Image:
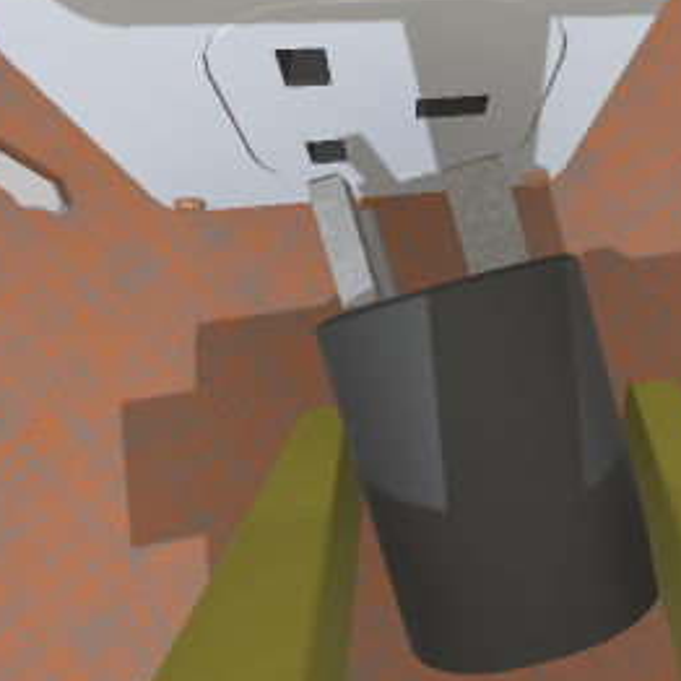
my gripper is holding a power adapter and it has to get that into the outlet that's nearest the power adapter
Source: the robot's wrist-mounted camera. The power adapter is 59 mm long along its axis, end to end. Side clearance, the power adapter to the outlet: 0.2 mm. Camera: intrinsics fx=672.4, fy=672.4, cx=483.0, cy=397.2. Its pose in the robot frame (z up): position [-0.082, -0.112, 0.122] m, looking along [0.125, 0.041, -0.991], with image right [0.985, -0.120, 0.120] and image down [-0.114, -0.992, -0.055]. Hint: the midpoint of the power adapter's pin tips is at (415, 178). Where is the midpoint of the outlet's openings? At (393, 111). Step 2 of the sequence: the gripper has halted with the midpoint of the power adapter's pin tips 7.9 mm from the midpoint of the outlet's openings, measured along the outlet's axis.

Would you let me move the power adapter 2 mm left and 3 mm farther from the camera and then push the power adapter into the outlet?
No. That move goes the wrong way. Tilt the power adapter's back end 9° left and 8° closer to the camera, pivoting on its leading end. Roll it 8° clockwise, as seen from its back end. Shift the power adapter 2 mm left and 3 mm closer to the camera. Then guide it straight in.
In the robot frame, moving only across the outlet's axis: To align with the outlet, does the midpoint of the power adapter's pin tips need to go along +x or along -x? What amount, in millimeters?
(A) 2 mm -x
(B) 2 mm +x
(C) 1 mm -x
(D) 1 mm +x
A
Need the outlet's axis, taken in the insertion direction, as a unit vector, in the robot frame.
[0.00, 1.00, 0.00]
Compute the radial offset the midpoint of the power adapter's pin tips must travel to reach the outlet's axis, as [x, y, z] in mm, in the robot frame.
[-2.0, 0.0, 2.7]
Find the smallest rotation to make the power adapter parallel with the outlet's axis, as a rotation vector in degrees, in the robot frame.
[-8, 0, -10]
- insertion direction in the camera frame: [-0.12, -0.99, 0.04]
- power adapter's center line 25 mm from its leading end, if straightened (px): (438, 367)
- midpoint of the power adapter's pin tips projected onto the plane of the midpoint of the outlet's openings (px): (408, 120)
